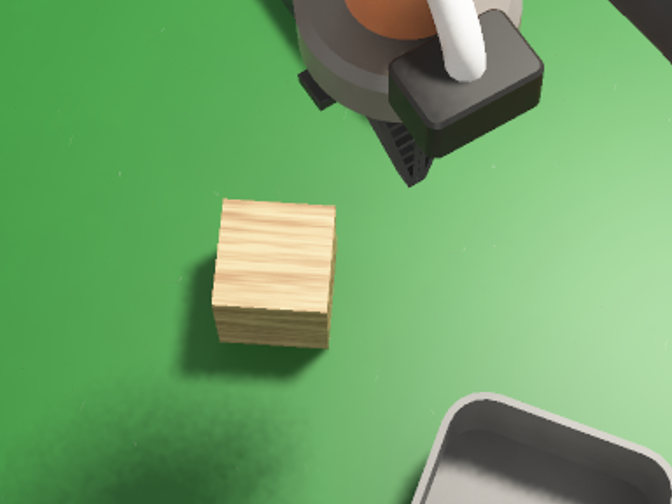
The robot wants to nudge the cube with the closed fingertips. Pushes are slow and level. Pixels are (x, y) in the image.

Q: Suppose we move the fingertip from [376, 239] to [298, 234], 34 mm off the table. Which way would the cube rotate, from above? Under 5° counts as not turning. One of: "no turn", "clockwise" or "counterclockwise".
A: counterclockwise
